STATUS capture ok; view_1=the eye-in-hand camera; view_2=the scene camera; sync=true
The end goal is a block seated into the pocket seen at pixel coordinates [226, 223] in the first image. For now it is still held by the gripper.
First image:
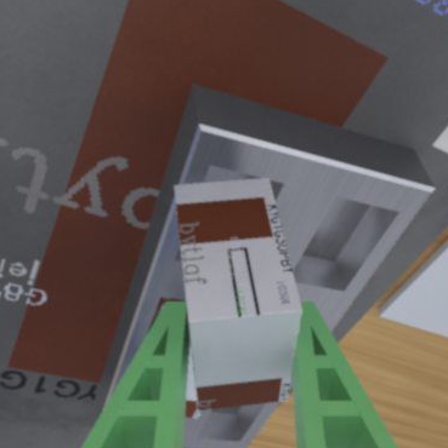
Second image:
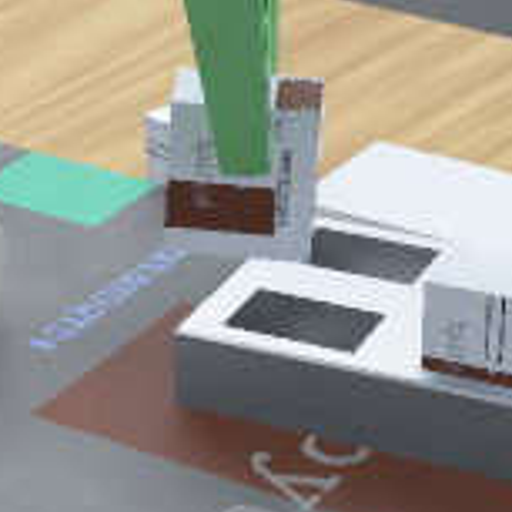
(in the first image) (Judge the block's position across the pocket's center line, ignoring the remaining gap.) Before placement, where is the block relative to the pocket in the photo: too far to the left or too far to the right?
It's too far to the left.

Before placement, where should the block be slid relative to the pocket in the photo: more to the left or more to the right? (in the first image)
It should be slid more to the right.

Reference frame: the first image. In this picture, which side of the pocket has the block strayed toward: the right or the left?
It has strayed toward the left.

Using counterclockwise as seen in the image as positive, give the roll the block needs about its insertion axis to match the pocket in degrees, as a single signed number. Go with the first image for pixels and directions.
-20

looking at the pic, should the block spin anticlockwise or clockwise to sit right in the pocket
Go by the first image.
clockwise

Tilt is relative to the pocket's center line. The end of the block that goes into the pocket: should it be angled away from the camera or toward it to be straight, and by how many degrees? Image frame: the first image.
Away from the camera, 4°

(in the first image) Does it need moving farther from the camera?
Yes.

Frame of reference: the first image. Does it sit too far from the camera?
No.
